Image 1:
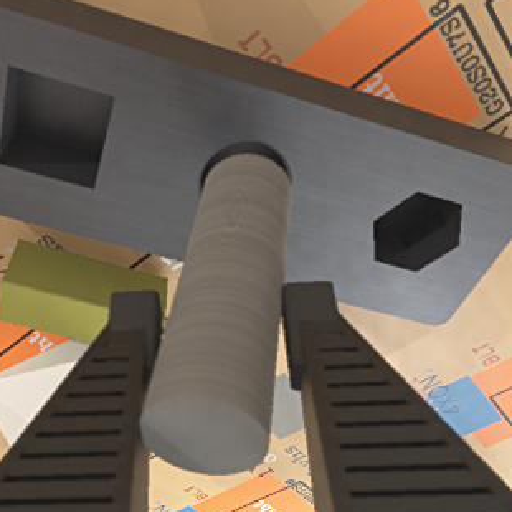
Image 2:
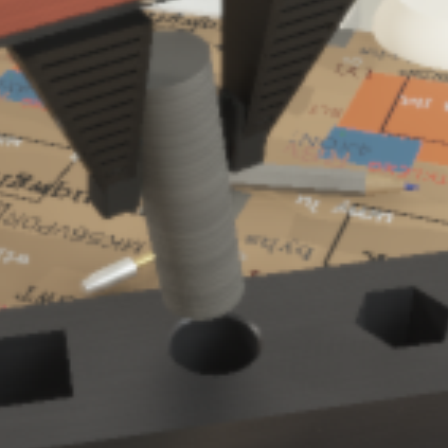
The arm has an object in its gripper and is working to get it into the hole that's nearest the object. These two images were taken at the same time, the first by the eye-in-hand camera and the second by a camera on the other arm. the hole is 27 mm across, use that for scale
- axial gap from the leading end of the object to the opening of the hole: 16.5 mm
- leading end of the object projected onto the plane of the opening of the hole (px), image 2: (204, 331)
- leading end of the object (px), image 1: (247, 194)
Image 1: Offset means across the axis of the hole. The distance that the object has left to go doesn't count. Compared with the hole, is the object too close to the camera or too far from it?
Too close
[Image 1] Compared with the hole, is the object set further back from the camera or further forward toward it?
Further forward
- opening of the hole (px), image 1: (244, 185)
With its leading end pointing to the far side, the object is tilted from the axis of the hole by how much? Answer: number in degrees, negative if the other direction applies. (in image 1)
-2.7
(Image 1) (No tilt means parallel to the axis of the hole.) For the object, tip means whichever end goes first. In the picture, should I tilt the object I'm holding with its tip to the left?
Yes
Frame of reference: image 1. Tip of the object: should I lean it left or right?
Left.
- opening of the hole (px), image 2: (214, 342)
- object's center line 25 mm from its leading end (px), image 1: (237, 248)
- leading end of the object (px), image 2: (202, 289)
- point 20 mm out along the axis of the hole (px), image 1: (248, 219)
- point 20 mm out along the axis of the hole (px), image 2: (213, 290)
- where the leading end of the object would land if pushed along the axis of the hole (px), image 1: (243, 167)
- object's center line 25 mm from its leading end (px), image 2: (191, 228)
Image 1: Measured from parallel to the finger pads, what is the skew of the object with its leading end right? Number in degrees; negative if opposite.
9.2
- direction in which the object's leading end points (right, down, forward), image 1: [0.18, -0.71, 0.68]
